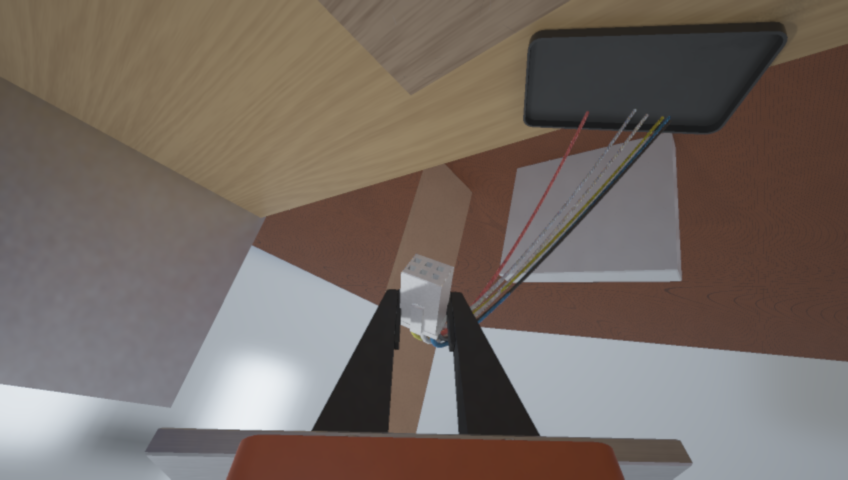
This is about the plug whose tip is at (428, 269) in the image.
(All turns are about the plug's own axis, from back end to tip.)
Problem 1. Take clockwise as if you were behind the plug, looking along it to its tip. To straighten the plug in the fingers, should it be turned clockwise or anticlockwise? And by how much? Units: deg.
Clockwise, 26°

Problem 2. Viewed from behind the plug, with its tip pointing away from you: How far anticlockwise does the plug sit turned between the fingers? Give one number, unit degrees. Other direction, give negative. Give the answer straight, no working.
26
